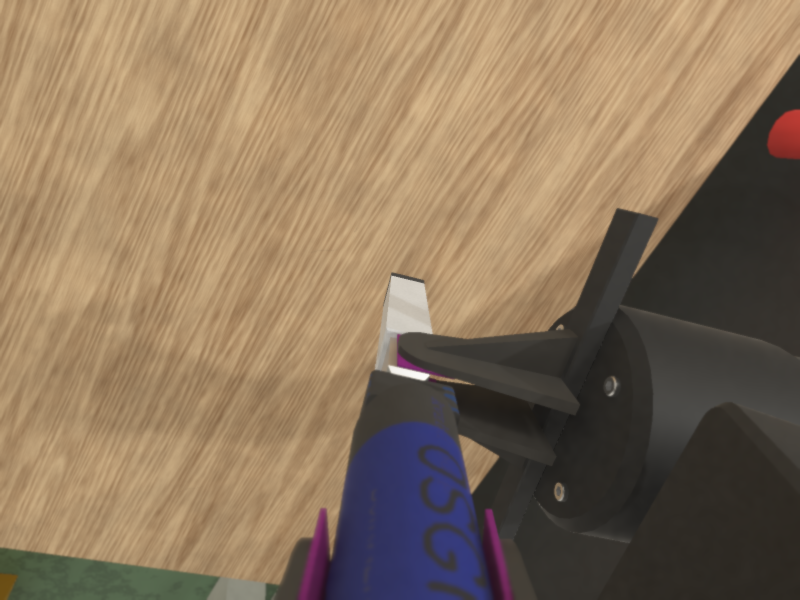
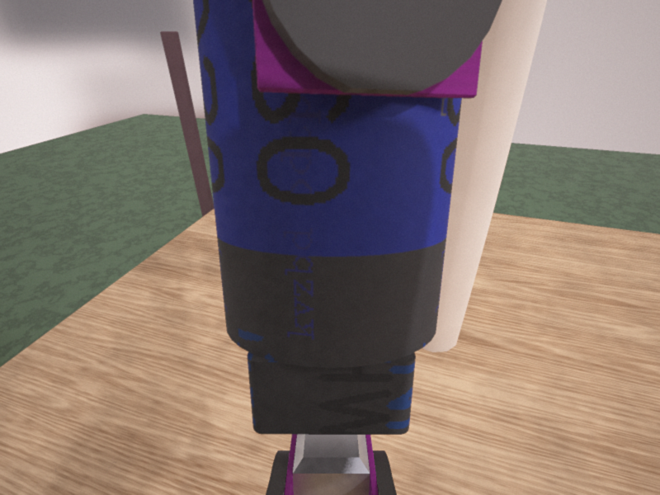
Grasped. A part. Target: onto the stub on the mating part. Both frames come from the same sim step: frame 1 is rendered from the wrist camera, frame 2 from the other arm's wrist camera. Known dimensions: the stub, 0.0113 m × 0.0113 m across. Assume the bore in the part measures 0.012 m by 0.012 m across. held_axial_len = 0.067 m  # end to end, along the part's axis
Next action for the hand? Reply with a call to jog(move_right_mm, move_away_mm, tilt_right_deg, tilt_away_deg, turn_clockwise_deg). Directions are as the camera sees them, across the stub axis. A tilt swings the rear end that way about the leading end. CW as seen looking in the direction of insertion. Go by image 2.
jog(0.0, -0.2, 0, 0, 0)
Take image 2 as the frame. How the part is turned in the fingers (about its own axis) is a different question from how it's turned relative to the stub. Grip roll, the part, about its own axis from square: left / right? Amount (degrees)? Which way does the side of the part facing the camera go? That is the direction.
Left, 14°
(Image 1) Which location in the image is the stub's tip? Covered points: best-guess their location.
(403, 391)
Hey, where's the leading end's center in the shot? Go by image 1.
(403, 413)
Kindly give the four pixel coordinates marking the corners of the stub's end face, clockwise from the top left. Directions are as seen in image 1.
(392, 374), (423, 381), (415, 408), (384, 401)
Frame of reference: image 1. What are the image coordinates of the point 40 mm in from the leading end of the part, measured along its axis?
(405, 568)
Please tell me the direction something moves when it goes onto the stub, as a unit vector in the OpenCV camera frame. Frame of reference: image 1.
[0.00, -0.33, 0.95]
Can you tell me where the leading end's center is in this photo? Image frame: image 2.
(331, 382)
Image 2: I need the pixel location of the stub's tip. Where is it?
(331, 434)
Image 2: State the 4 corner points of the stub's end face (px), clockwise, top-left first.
(306, 414), (355, 414), (359, 457), (303, 457)
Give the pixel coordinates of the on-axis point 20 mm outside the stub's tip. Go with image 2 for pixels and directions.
(331, 324)
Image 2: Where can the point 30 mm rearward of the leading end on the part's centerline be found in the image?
(332, 184)
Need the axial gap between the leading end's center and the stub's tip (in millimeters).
9.9 mm
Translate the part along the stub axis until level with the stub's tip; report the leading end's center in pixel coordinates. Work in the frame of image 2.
(331, 433)
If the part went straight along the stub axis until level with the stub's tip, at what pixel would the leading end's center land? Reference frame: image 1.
(403, 391)
